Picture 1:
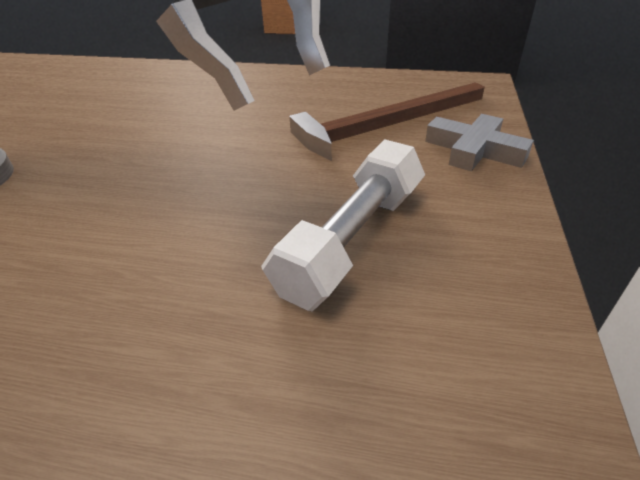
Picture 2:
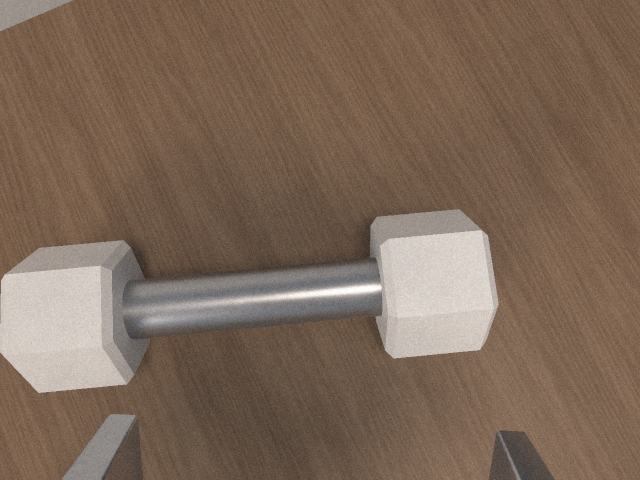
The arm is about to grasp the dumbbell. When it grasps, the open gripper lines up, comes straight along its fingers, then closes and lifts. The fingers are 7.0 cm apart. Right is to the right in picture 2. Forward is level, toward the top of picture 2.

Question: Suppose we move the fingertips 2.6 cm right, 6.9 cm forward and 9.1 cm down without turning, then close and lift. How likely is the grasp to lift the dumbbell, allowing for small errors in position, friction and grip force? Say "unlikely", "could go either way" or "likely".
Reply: unlikely

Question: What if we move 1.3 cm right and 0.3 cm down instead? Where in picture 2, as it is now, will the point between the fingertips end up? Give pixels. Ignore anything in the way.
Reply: (376, 458)

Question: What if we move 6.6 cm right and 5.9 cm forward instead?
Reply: (614, 177)

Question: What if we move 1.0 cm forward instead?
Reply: (315, 407)

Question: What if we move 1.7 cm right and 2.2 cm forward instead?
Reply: (395, 351)
